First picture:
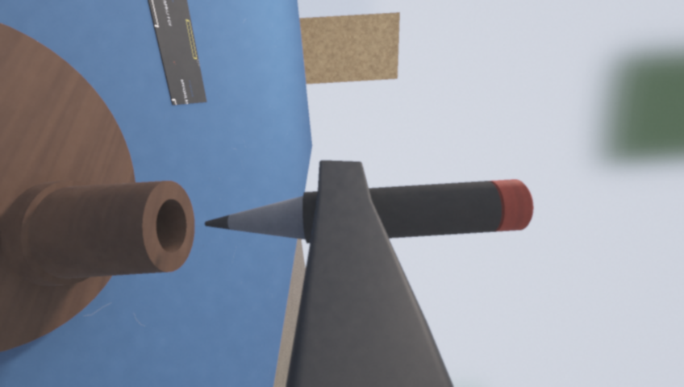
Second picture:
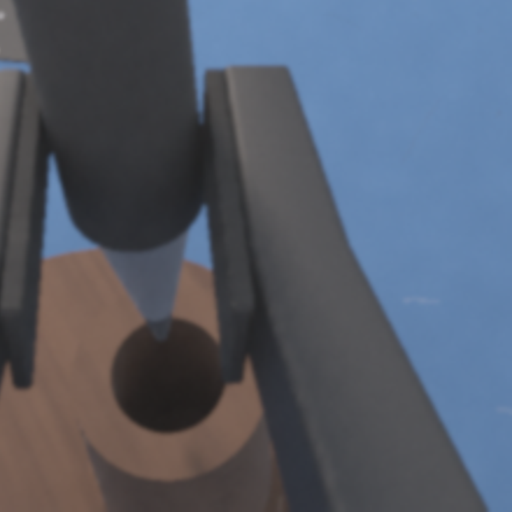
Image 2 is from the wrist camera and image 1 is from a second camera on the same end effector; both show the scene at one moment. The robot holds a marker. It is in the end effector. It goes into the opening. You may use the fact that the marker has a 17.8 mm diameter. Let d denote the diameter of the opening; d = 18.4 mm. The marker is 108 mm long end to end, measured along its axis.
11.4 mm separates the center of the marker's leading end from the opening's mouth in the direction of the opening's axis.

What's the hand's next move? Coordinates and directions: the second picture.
It's lined up and straight, so slide it straight in.
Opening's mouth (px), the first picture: (172, 225)
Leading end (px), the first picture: (205, 223)
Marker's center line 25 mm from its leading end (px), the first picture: (278, 219)
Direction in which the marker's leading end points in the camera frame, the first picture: [-1.00, 0.06, -0.01]
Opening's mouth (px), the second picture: (168, 372)
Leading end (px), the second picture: (161, 334)
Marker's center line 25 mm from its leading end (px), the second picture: (143, 235)
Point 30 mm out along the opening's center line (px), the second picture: (148, 262)
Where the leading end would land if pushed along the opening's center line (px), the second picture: (168, 373)
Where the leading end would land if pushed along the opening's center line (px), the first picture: (172, 225)
